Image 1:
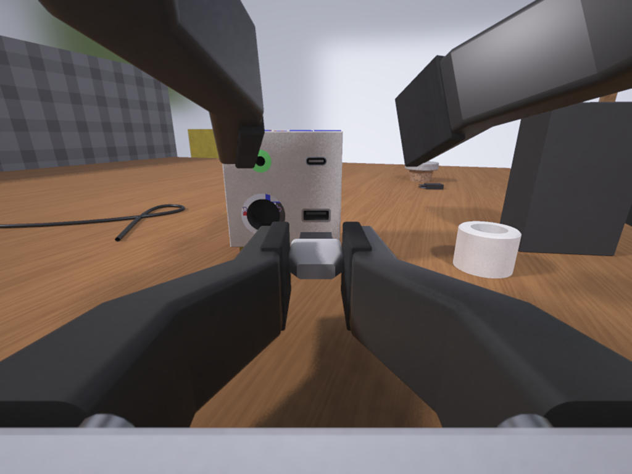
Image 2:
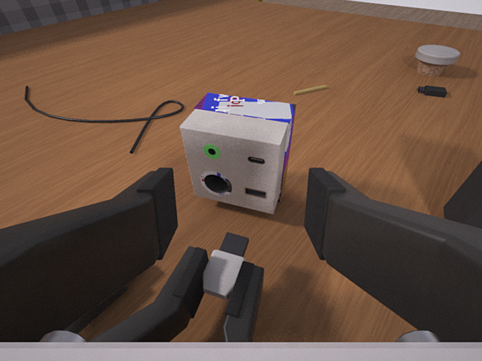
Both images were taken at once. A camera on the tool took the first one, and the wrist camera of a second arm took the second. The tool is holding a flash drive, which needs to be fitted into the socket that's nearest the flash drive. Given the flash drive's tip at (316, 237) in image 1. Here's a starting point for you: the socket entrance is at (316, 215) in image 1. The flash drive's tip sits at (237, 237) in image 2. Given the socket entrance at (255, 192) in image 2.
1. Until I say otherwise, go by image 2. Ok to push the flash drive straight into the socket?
Yes. It's lined up and straight, so push it straight in.
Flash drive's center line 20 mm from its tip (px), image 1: (316, 257)
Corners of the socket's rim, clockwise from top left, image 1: (303, 210), (328, 210), (328, 220), (303, 220)
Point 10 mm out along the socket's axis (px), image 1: (316, 221)
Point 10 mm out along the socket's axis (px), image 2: (250, 205)
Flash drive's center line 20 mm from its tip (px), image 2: (224, 271)
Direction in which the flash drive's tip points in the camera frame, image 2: [0.32, -0.67, 0.67]
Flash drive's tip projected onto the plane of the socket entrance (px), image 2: (255, 193)
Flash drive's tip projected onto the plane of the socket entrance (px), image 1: (316, 215)
